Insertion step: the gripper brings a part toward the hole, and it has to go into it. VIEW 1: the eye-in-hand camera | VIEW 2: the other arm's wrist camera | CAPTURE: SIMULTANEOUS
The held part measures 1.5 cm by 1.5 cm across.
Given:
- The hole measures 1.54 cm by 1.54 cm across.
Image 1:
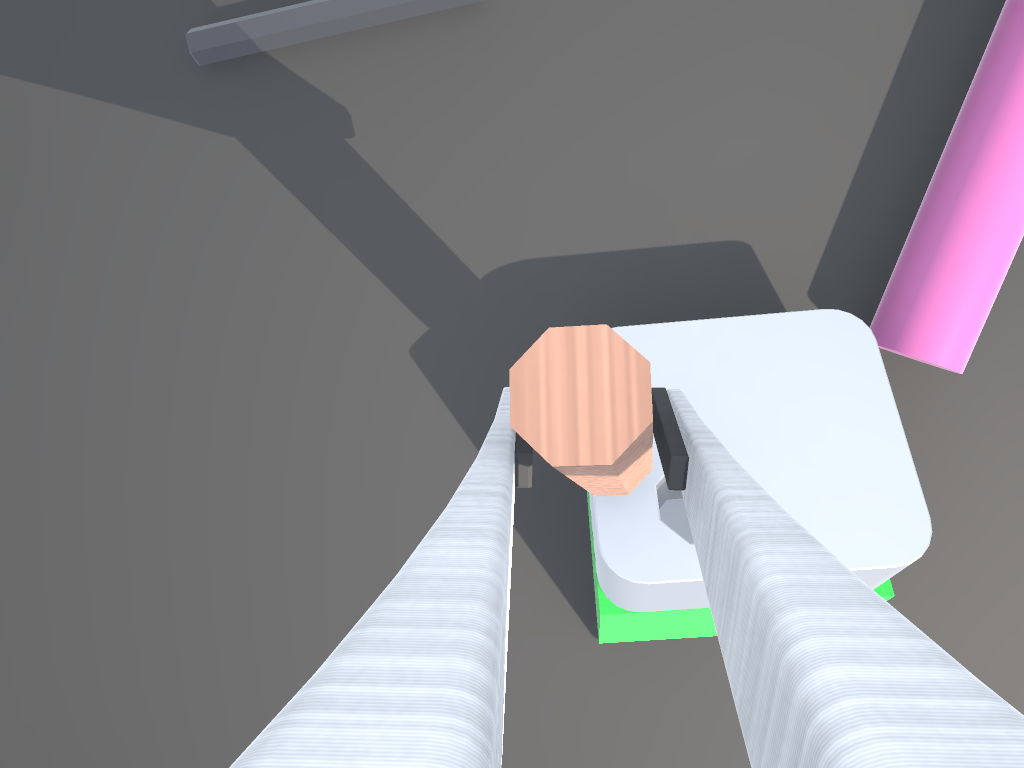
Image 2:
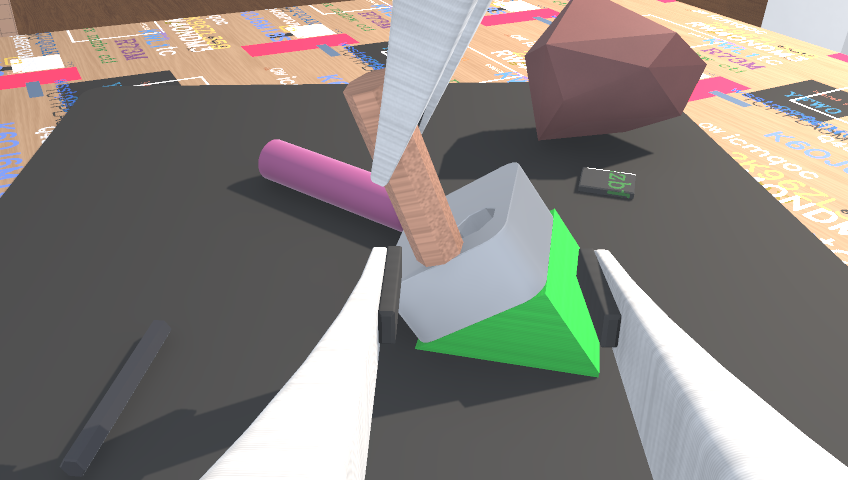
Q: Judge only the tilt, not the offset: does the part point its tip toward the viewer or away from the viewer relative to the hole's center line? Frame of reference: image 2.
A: away
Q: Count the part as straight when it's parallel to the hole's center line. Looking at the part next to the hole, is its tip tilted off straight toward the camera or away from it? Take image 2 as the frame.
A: Its tip is tilted off away from the camera.
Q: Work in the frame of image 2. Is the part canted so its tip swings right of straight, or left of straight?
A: Left
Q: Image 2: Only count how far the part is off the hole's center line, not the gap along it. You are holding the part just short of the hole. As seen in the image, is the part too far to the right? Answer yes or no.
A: No
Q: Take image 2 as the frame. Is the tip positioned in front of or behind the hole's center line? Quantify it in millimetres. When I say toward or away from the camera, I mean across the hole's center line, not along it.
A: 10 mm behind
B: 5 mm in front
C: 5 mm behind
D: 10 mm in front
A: D
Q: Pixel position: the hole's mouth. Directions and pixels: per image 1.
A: (701, 499)
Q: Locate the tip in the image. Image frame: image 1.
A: (609, 453)
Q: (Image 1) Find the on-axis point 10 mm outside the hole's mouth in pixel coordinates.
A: (709, 479)
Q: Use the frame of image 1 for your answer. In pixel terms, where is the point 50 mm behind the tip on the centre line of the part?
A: (588, 410)
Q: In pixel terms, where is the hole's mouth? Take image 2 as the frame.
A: (474, 222)
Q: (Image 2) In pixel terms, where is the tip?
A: (440, 251)
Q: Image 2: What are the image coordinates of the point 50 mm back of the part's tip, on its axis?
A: (383, 115)
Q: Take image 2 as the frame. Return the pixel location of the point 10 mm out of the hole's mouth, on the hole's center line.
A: (458, 198)
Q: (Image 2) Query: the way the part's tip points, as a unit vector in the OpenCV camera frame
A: [0.34, 0.79, 0.51]
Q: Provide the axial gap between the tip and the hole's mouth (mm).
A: 2 mm
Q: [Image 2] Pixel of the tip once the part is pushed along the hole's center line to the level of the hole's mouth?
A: (444, 256)
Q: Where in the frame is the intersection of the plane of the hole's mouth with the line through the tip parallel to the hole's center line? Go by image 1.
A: (609, 458)
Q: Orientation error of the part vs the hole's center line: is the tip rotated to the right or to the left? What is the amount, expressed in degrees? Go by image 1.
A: right, 0.6°
